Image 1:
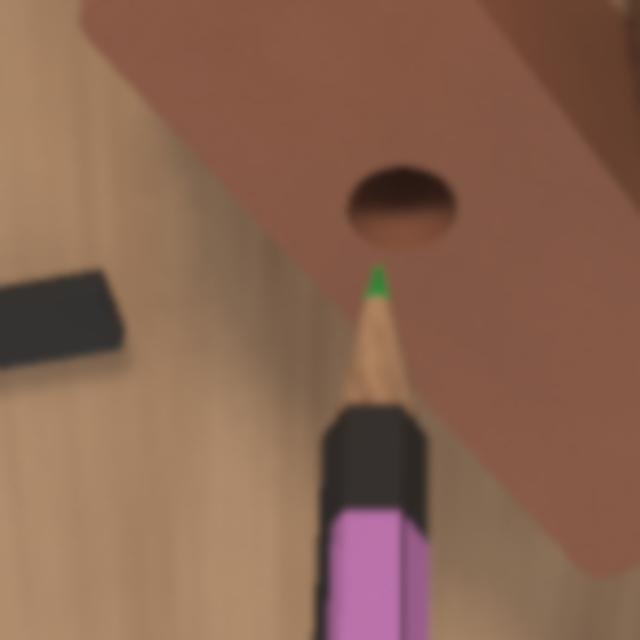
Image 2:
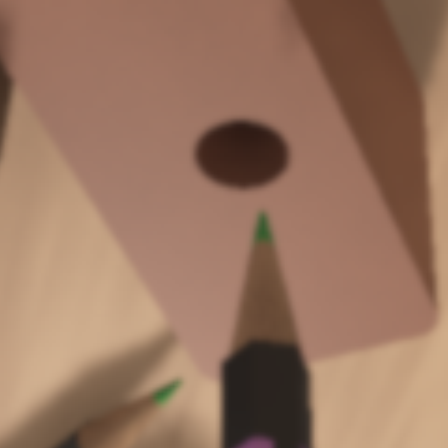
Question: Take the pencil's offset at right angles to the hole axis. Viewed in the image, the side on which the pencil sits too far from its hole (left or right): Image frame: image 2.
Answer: Right
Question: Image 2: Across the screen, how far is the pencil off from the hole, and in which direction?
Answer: 2.1 mm to the right
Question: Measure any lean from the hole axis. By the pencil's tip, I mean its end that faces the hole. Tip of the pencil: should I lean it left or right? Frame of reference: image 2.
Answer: Right.
